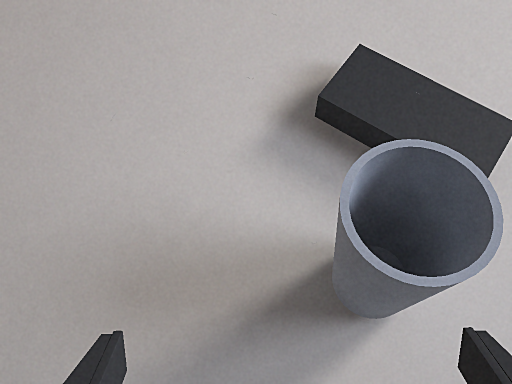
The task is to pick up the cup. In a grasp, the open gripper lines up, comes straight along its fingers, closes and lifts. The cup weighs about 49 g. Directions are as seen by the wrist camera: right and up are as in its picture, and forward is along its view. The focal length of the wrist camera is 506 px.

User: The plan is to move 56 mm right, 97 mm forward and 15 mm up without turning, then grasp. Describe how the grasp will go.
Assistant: It's held firmly, and lifts cleanly.
